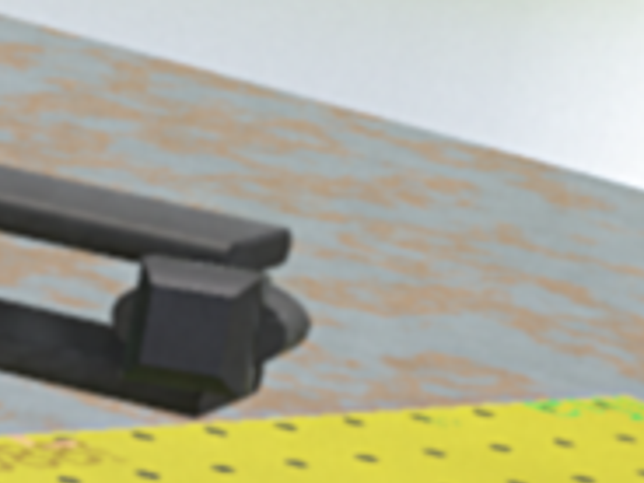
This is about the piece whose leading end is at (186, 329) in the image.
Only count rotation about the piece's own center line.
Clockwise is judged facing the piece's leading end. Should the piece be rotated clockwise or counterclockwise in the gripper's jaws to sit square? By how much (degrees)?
Clockwise, 2°
